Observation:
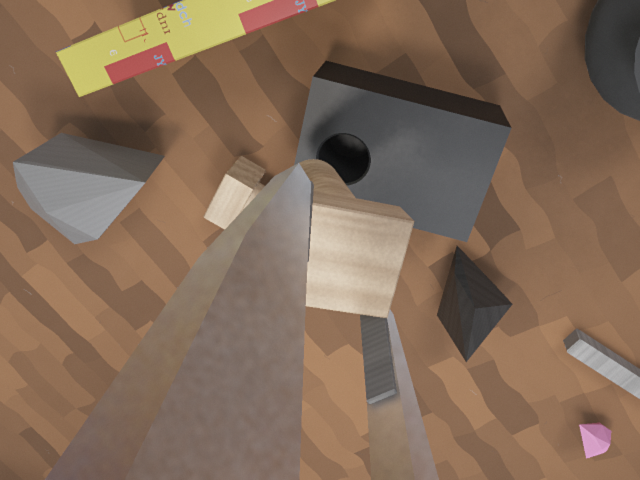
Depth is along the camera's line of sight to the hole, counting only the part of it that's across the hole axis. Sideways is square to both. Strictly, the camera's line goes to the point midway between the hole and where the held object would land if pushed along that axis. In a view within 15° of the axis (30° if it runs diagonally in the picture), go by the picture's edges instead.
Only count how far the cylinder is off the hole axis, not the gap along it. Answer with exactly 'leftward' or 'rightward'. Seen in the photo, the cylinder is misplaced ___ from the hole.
leftward

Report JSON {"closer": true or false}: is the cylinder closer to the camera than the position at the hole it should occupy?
{"closer": false}

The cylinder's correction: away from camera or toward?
Toward the camera.

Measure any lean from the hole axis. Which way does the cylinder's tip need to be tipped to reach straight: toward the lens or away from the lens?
Toward the lens, by 13°.

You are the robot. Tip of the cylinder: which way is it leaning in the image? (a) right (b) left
b

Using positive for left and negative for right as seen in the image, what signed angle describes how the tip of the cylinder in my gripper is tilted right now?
12°

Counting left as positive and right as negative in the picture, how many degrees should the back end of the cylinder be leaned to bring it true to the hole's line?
12°
